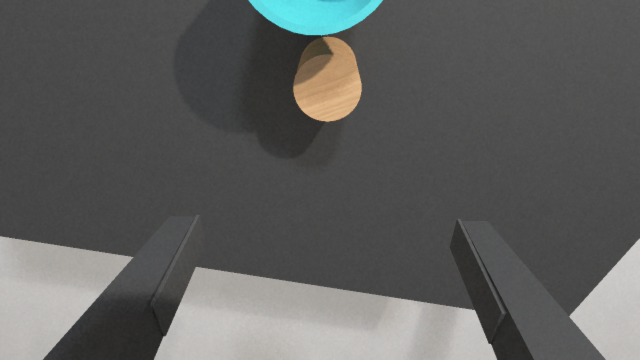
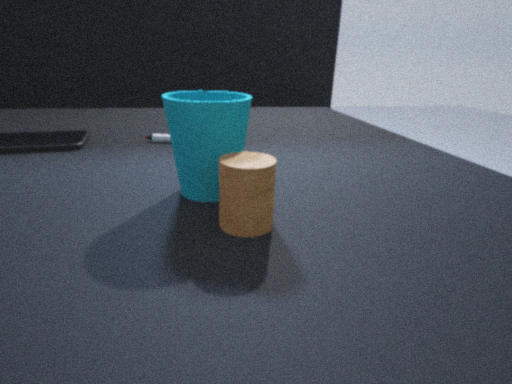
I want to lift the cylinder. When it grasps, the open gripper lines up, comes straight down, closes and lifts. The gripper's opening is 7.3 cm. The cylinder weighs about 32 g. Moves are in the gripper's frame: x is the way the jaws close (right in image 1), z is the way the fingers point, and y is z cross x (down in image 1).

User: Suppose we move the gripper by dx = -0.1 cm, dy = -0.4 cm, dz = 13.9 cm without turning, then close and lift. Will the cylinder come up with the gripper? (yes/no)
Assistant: yes

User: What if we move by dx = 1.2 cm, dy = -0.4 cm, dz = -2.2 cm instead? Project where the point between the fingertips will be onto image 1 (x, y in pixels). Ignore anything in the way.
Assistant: (376, 280)

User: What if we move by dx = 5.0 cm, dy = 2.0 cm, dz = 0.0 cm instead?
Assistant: (482, 281)

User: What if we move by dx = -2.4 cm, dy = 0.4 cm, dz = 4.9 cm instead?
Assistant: (270, 160)

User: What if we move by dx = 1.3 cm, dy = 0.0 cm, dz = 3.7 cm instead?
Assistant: (361, 167)
